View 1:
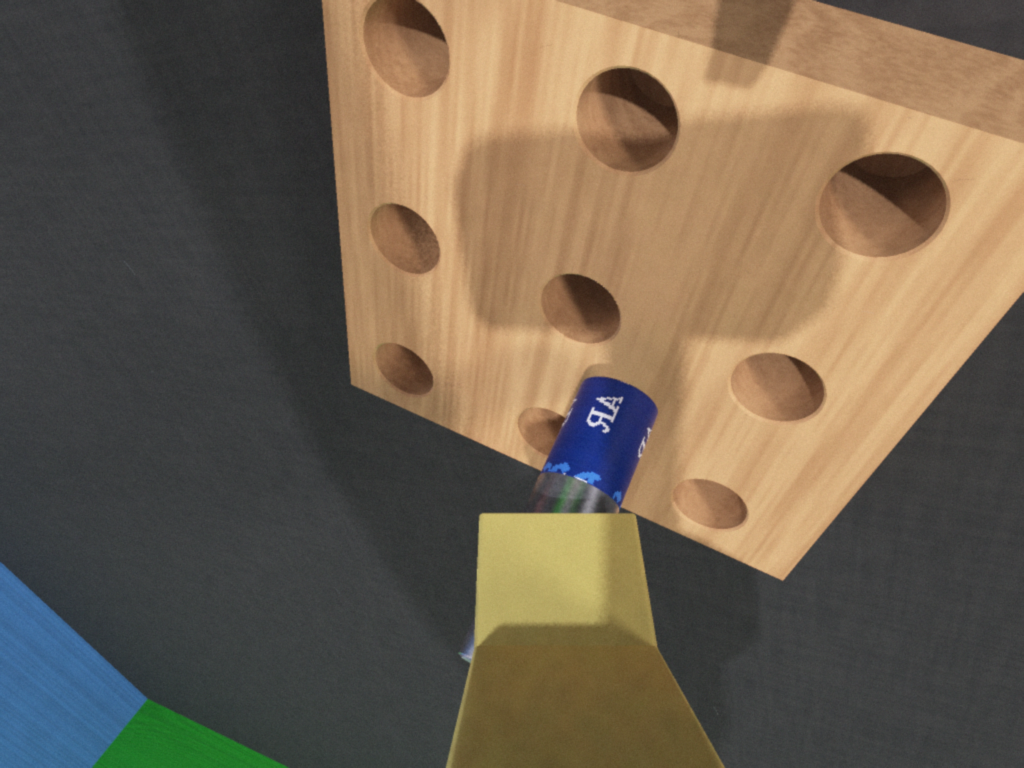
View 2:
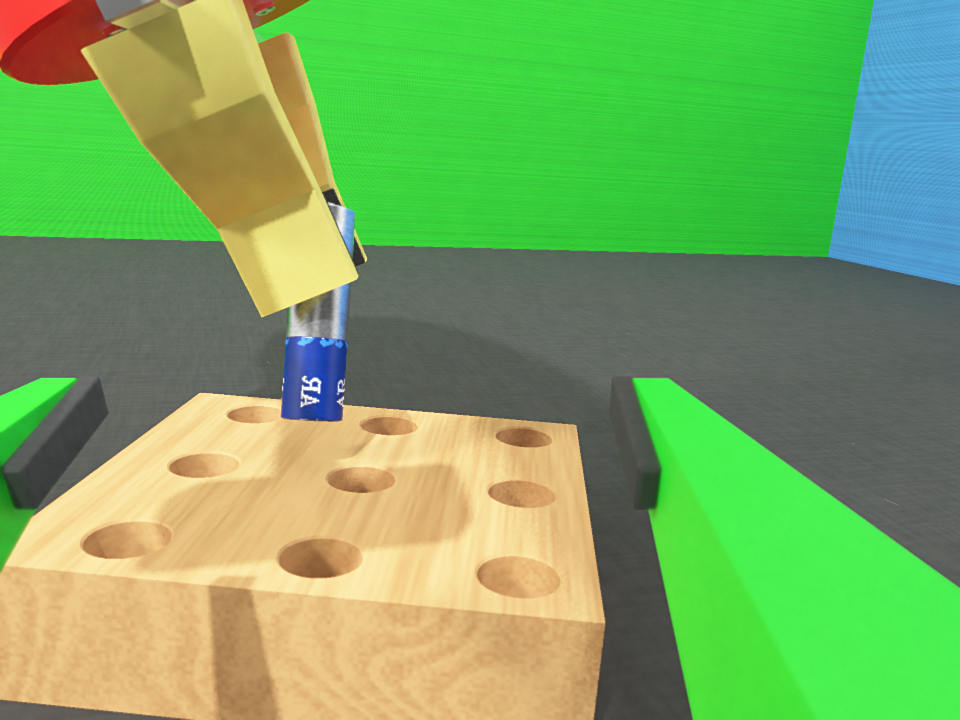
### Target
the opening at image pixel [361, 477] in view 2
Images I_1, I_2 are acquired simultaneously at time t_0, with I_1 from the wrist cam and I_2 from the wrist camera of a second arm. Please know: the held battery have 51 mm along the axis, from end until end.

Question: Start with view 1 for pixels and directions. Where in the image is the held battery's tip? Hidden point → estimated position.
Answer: (619, 397)
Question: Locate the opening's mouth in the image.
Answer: (578, 311)
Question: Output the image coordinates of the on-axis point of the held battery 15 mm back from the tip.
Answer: (587, 472)
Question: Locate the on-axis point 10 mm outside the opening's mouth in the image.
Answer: (557, 344)
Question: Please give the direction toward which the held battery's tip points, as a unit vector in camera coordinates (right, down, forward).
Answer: [0.41, -0.83, 0.38]
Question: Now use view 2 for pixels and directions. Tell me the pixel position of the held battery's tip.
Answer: (311, 420)
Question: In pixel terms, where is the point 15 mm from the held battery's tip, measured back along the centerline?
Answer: (315, 356)
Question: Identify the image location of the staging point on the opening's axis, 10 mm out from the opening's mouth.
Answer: (363, 437)
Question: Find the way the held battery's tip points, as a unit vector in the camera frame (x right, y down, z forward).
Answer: [-0.05, 1.00, -0.05]
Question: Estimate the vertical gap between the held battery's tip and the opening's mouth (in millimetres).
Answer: 11 mm
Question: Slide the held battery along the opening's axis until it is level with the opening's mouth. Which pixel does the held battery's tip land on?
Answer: (310, 464)
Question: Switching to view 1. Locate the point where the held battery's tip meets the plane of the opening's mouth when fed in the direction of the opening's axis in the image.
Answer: (639, 358)
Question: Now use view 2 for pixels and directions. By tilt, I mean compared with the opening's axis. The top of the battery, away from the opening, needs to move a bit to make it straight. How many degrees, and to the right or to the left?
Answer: 2° to the left
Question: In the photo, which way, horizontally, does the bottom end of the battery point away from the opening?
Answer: Left
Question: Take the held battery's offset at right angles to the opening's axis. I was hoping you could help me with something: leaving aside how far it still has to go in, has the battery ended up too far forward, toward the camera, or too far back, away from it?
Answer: back
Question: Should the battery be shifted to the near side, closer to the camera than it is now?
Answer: Yes
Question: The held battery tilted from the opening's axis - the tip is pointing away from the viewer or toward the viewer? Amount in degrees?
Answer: Toward, 18°
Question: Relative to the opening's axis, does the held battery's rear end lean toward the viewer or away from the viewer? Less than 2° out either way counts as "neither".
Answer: Away
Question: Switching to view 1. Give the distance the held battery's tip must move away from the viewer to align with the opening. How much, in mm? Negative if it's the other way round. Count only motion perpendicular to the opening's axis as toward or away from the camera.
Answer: -3
